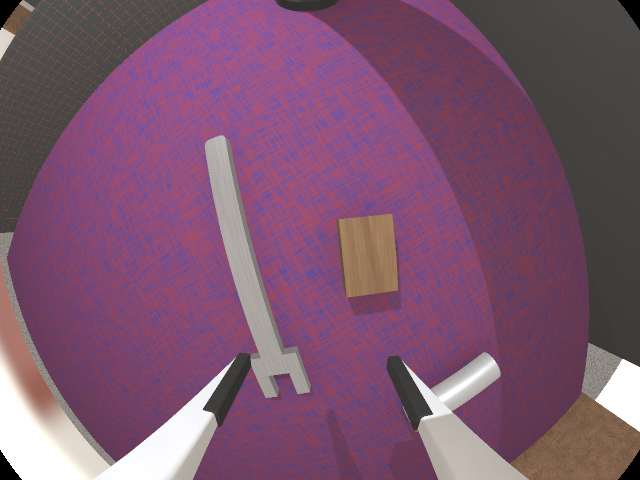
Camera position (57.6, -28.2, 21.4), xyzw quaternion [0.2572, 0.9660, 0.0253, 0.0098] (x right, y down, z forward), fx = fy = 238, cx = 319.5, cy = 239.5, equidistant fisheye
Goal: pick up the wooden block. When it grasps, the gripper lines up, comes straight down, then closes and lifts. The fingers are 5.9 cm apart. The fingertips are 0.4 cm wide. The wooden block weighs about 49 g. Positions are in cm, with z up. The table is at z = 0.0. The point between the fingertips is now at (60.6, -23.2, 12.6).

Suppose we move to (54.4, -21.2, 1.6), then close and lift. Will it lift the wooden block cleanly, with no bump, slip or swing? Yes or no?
No

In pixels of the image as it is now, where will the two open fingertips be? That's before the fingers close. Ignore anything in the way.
(359, 278) and (422, 277)

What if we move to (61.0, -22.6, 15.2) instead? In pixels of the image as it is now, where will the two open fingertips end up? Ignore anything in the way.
(235, 411) and (400, 414)
